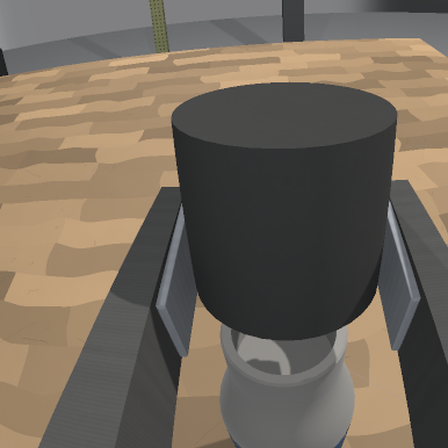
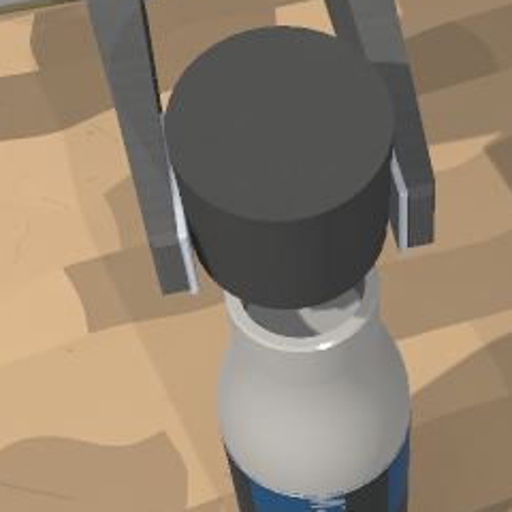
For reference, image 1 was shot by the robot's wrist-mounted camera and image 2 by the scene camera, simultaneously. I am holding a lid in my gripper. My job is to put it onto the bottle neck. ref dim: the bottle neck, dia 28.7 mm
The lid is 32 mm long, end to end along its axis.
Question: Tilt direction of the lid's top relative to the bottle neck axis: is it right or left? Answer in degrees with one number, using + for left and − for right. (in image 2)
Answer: 0
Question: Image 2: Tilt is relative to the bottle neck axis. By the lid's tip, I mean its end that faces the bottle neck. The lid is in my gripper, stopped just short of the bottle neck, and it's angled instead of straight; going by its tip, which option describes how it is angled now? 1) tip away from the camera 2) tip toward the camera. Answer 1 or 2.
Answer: 1
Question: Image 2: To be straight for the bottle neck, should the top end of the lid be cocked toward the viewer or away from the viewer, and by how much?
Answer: Away from the viewer, 10°
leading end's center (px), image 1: (286, 273)
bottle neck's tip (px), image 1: (283, 329)
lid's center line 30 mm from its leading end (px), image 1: (284, 119)
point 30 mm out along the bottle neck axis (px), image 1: (279, 234)
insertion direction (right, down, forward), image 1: [0.03, 0.86, 0.51]
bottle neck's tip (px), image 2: (301, 282)
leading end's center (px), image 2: (288, 218)
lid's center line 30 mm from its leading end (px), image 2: (279, 126)
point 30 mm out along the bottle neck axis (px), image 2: (291, 180)
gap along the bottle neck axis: 19.8 mm
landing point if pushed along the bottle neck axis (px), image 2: (295, 283)
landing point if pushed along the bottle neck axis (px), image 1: (288, 329)
